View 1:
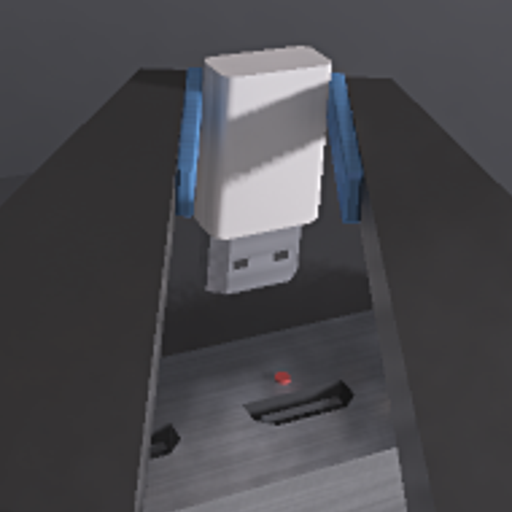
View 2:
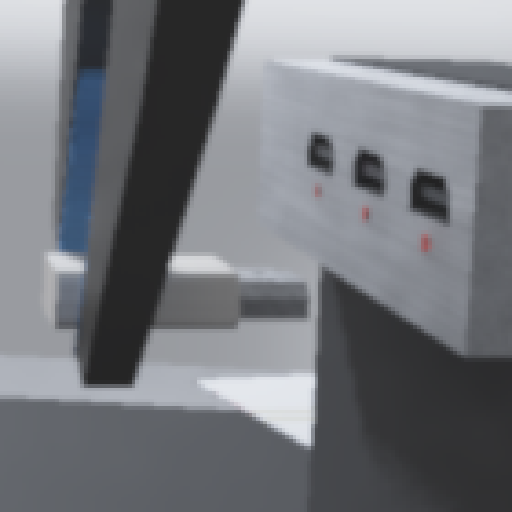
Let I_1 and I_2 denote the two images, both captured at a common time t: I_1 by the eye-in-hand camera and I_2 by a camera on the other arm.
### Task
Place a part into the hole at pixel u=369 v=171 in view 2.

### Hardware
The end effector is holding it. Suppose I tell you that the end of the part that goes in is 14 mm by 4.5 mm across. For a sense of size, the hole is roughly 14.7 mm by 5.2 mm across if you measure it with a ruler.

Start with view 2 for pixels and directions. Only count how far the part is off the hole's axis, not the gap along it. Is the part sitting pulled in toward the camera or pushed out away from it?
Pushed out away from the camera, 2.1 mm.
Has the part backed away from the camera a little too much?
Yes
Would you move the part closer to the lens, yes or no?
Yes
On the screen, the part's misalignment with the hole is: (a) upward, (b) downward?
(b) downward
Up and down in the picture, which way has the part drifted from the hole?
Down
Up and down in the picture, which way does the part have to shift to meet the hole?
Up
